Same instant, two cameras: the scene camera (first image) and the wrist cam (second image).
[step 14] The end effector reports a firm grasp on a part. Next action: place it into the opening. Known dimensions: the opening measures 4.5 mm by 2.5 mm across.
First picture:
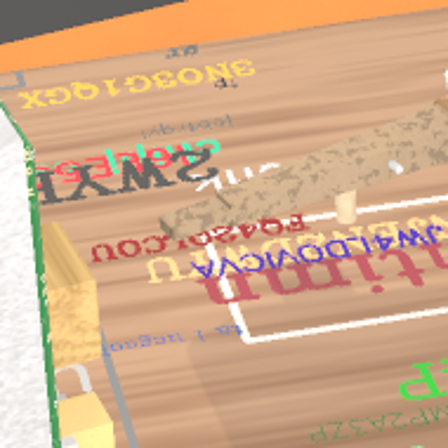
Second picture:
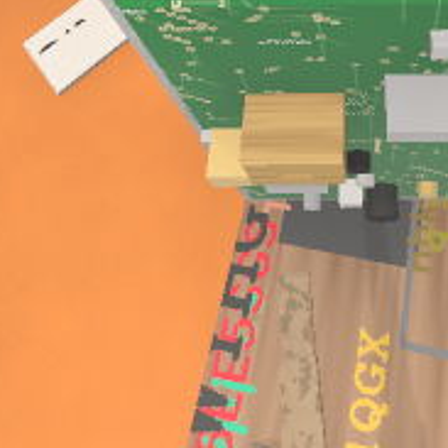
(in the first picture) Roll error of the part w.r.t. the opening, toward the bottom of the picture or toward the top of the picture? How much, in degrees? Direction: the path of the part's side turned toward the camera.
up, 1°
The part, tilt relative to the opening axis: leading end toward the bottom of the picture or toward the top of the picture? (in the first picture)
down
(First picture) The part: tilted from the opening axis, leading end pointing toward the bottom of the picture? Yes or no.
yes
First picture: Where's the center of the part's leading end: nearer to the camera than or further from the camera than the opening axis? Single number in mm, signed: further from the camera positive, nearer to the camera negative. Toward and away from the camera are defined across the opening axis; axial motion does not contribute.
-2.3
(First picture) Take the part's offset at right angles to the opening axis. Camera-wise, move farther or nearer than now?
Farther
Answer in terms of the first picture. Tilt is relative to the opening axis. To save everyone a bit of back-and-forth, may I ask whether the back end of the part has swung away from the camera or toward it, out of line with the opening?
Away
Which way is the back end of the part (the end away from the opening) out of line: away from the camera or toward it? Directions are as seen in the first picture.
Away from the camera
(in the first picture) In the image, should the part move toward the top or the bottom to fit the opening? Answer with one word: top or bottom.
bottom
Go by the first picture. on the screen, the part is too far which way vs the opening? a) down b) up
b
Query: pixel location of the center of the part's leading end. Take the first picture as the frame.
(166, 229)
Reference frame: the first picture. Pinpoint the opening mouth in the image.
(81, 287)
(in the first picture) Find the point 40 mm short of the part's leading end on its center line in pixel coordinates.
(416, 142)
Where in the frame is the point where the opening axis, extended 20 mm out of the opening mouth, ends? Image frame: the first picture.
(218, 251)
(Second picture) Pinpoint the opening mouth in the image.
(295, 174)
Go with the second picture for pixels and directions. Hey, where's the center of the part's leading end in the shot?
(293, 273)
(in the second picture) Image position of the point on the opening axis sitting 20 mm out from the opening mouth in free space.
(287, 342)
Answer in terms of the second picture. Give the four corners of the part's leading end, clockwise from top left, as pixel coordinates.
(277, 274), (308, 270), (309, 272), (279, 276)
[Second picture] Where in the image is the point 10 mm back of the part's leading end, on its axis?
(299, 371)
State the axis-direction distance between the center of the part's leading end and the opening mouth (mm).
13.0 mm
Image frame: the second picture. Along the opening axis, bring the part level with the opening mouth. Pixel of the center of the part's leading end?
(298, 165)
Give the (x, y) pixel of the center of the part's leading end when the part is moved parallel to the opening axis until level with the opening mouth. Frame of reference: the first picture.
(76, 252)
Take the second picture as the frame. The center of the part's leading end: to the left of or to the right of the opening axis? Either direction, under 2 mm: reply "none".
none
